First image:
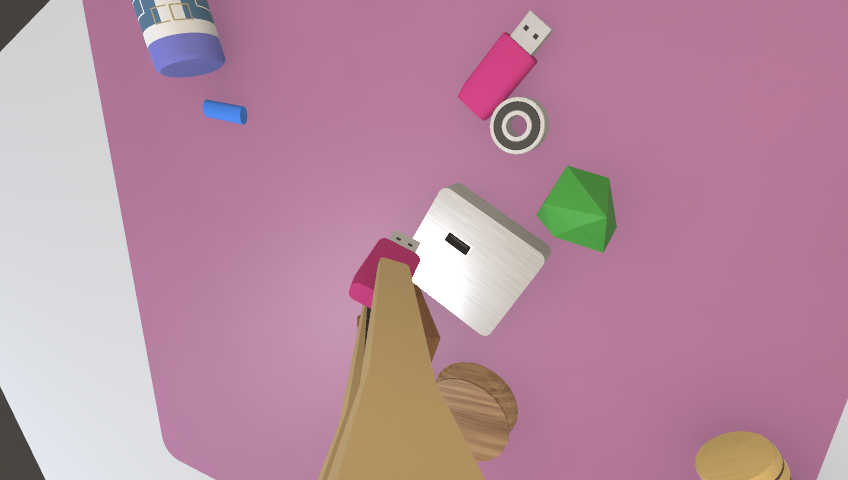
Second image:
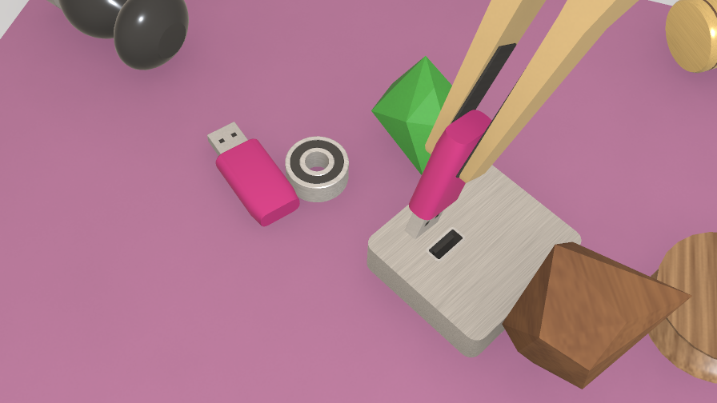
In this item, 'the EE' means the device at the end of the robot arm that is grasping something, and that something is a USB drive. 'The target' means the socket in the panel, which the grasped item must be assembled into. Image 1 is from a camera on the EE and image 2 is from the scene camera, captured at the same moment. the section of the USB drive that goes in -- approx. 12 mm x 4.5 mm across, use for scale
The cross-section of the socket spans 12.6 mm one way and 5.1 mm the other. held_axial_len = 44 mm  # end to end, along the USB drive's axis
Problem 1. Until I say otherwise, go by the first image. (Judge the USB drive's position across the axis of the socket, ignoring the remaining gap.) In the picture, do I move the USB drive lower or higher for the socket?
Move it lower in the picture.

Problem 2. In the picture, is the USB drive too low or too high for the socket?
It's too high in the picture.

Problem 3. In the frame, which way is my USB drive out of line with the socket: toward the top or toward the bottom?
top

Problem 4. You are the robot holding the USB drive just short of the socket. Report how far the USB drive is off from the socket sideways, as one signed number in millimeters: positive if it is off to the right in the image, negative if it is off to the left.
-12.5 mm

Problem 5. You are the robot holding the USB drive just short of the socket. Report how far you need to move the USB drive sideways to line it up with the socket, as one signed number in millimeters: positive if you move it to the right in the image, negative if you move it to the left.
+12.5 mm

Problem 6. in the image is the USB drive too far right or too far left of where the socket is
too far left

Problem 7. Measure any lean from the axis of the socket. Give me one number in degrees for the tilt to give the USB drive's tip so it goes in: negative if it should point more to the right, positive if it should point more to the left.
-12°

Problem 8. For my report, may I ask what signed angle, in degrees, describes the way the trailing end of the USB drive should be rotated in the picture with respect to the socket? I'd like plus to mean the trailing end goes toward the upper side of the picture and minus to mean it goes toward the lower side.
+10°

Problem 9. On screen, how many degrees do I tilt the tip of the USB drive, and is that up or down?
10°, down

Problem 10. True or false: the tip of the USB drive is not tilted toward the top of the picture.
False
